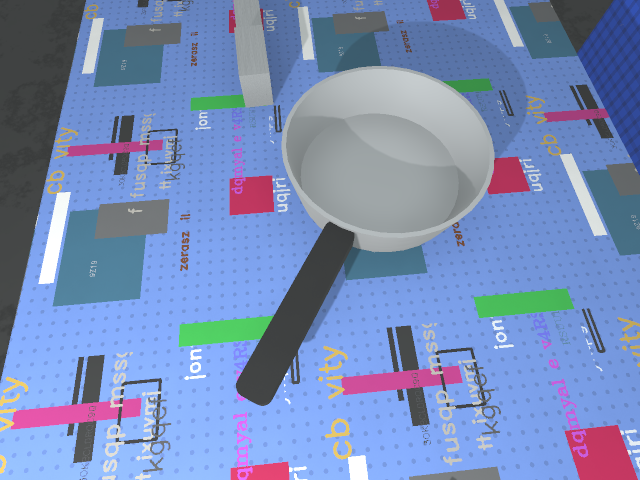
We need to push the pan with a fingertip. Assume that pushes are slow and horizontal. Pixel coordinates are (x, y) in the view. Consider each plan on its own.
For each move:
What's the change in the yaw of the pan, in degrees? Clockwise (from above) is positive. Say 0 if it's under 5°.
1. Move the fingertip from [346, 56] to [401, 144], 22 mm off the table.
23
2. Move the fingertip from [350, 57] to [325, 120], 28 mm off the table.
-18
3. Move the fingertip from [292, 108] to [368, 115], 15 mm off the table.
30
